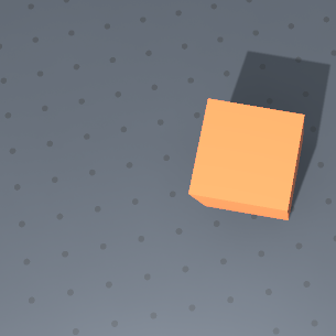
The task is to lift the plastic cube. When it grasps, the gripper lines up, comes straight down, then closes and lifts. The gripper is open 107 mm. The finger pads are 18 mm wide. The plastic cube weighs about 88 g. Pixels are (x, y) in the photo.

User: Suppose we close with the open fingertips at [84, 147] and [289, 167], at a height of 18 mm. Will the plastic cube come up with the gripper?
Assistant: No
